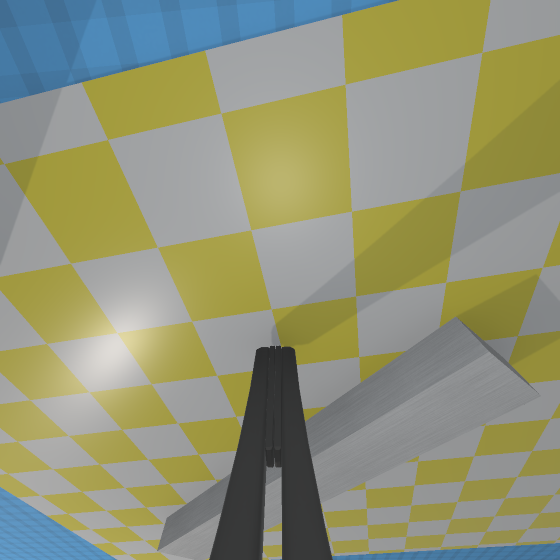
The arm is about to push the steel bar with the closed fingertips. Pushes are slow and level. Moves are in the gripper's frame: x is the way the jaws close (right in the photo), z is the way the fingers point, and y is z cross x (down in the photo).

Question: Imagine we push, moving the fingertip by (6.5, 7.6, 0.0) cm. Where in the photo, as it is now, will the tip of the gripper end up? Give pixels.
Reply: (409, 460)

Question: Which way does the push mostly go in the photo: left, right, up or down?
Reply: right

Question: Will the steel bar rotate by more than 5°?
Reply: Yes
